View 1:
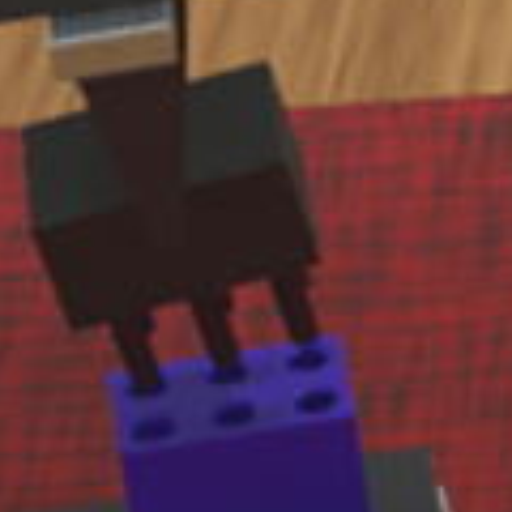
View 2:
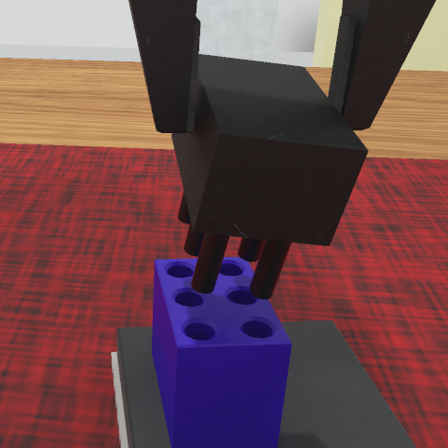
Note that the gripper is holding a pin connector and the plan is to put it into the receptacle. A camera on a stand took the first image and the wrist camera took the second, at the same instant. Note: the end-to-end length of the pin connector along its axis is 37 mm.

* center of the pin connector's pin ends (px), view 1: (223, 332)
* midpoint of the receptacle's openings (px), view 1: (230, 391)
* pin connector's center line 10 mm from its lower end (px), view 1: (204, 282)
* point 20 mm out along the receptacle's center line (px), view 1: (211, 279)
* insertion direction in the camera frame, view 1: [0.04, 0.86, 0.51]
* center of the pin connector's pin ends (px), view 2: (221, 252)
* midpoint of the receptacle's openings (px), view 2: (215, 295)
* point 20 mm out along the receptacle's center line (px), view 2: (222, 215)
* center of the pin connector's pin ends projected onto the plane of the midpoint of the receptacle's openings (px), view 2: (218, 295)
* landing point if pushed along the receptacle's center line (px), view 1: (233, 393)
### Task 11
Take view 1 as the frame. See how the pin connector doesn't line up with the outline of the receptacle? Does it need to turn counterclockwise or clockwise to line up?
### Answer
counterclockwise
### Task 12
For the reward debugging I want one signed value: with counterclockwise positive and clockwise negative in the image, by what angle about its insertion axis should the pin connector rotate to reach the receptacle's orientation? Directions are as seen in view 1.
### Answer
2°
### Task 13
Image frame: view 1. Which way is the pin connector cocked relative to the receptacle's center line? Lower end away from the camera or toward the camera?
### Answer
away
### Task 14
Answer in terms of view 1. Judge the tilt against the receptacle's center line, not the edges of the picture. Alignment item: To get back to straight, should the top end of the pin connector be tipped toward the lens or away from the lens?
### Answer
The top end should be tipped 8° away from the lens.
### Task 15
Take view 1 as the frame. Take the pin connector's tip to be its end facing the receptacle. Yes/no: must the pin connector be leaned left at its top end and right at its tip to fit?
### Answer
no
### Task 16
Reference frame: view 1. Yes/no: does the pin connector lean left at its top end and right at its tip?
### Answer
yes
